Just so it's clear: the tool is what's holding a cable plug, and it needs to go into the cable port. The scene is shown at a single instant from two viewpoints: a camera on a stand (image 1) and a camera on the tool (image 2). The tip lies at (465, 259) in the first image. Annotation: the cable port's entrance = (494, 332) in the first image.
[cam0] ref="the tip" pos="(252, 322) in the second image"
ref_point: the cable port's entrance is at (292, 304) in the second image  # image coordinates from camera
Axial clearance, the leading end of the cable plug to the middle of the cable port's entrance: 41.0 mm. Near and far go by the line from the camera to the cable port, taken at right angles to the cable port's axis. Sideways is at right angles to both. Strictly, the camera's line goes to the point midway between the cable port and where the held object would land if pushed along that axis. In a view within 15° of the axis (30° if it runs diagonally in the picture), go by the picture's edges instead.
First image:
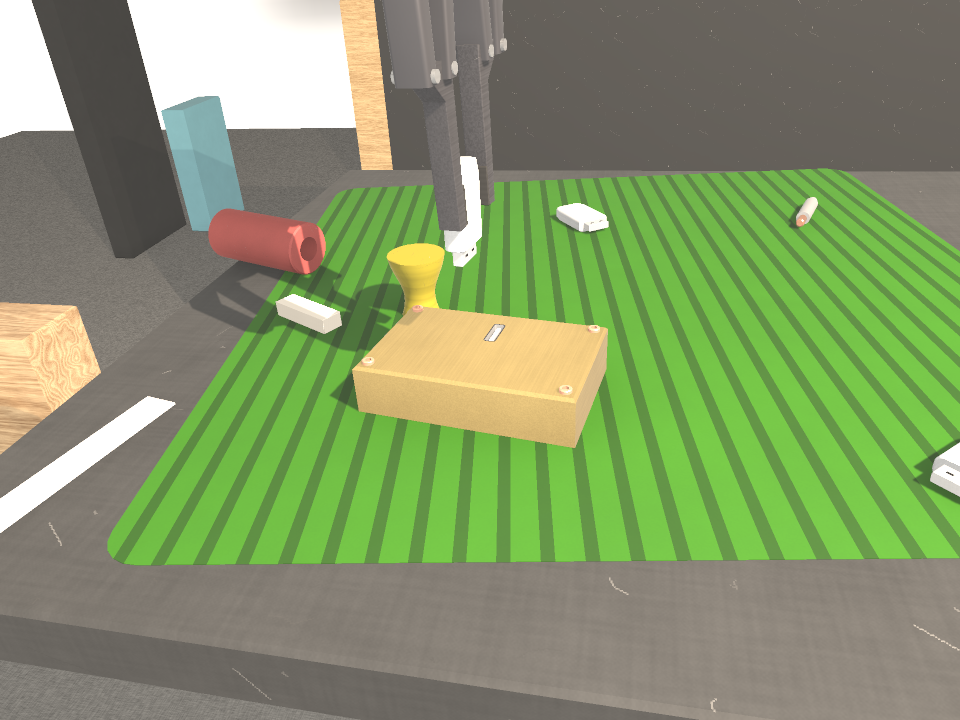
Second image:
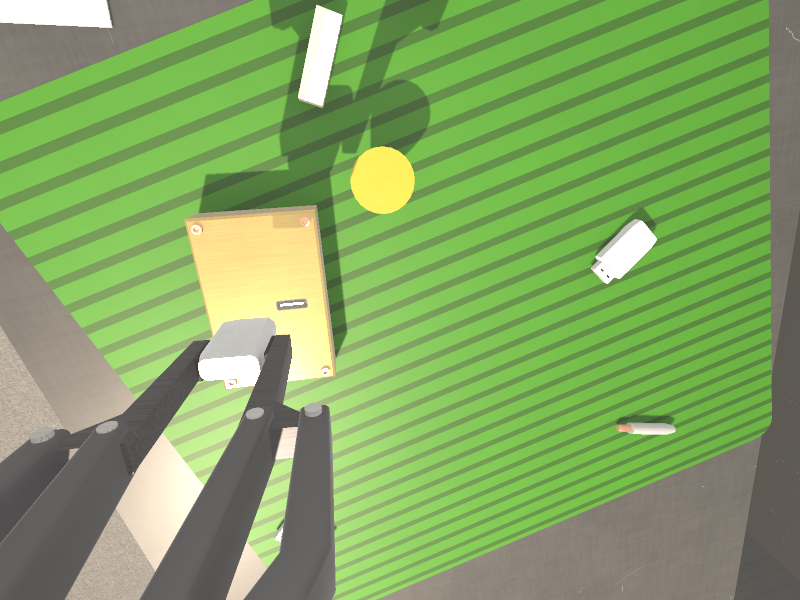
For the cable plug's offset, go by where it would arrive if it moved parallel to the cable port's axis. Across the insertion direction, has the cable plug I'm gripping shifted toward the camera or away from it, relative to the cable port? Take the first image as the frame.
It has shifted toward the camera.
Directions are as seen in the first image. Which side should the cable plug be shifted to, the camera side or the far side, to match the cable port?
The far side, 9 mm.
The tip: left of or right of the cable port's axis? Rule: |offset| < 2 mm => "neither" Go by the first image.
left
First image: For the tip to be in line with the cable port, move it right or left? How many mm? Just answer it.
11 mm right
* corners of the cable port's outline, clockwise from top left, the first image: (495, 324), (504, 325), (494, 341), (484, 340)
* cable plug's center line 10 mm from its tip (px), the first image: (463, 237)
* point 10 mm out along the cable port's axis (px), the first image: (493, 313)
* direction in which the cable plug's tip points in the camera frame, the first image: [0.06, 0.86, 0.50]
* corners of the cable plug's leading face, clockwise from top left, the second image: (233, 319), (270, 316), (271, 326), (235, 329)
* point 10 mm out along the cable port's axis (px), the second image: (290, 310)
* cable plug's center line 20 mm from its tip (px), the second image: (242, 341)
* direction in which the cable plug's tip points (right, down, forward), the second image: [-0.15, -0.33, 0.93]
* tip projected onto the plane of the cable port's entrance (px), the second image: (267, 294)
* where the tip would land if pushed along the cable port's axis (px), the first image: (470, 342)
